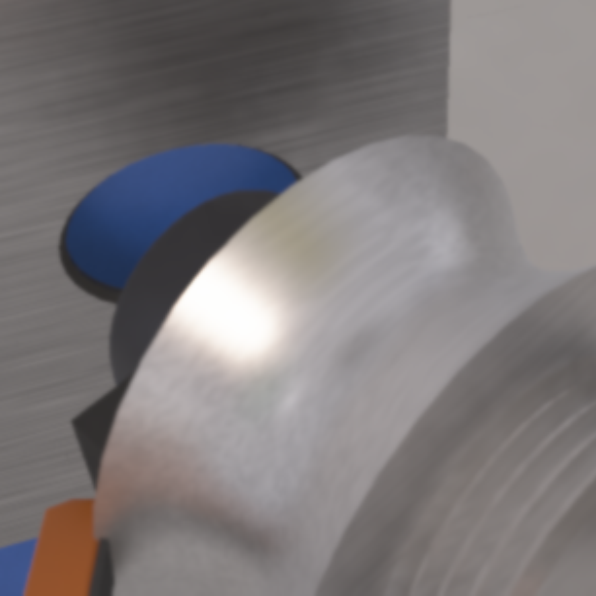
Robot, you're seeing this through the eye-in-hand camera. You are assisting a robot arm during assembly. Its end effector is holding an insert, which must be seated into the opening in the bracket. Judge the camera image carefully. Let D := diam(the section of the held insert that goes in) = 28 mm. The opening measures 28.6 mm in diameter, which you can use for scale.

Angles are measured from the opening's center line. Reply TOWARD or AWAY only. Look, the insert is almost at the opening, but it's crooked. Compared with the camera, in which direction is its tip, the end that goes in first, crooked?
AWAY
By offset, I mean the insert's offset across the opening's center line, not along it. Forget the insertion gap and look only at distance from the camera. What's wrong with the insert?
Too close to the camera.
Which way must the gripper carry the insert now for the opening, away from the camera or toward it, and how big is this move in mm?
Away from the camera, 6 mm.
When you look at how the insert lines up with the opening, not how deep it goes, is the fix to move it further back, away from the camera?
Yes
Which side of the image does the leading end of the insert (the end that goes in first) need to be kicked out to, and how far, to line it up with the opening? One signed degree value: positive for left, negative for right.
-29°
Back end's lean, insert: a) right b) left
a
